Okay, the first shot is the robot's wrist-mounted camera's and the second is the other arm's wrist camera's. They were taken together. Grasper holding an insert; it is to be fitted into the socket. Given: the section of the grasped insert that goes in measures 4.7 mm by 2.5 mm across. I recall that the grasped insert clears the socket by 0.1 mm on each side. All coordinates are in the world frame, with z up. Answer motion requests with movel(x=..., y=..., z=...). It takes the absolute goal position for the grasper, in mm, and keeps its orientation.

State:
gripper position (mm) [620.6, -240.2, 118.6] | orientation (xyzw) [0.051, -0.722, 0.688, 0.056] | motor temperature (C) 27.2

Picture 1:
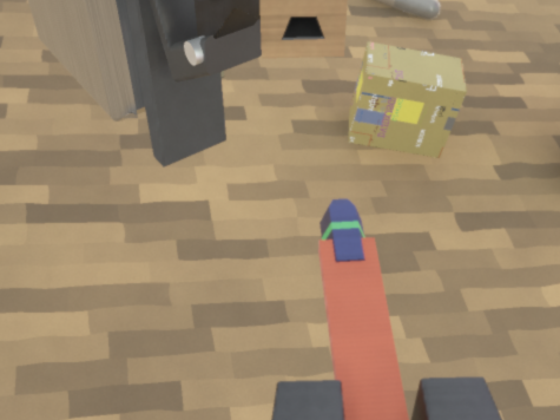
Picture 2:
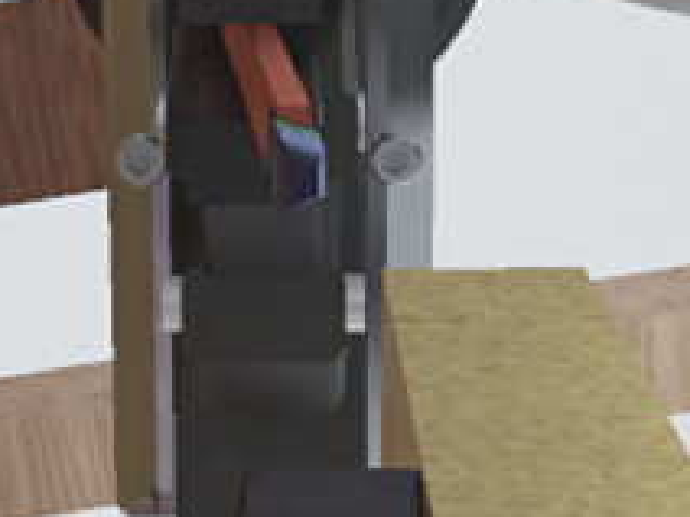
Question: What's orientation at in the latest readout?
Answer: [0.051, -0.722, 0.688, 0.056]

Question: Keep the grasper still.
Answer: movel(x=620.6, y=-240.2, z=118.6)
